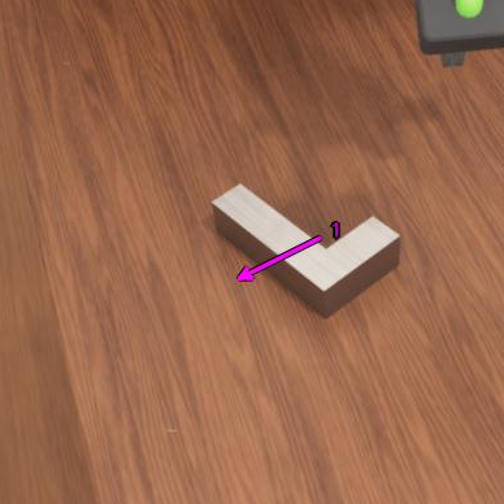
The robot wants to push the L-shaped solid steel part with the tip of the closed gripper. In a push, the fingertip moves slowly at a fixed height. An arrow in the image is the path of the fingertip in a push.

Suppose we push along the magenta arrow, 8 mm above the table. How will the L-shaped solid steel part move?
It slides, and turns counterclockwise by about 40° (seen from above).
